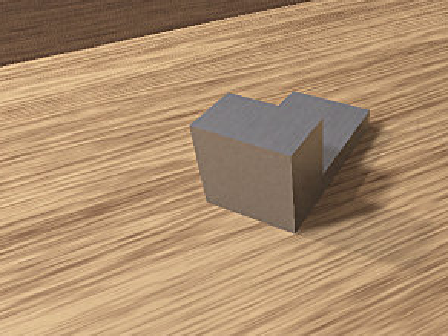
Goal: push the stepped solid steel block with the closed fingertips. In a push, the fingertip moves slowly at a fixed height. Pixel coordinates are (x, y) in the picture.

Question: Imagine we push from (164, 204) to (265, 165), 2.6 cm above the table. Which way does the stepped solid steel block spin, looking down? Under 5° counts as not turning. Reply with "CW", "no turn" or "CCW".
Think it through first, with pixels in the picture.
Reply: In the picture, it goes mostly right.
The center of mass is at (279, 152). Projected to the push's height, it's at (278, 134).
The push's line passes below the center of mass.
Pushing right, below the center of mass, turns it counterclockwise.
Answer: CCW
